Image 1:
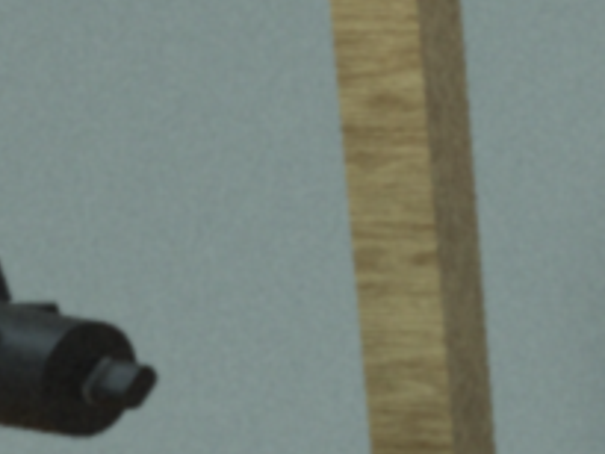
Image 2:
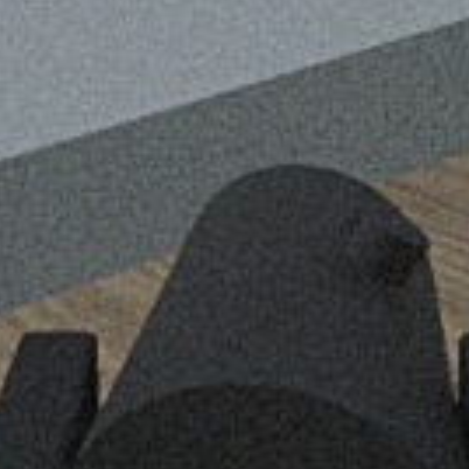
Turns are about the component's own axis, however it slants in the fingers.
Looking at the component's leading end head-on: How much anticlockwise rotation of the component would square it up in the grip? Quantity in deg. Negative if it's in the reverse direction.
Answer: -31.3
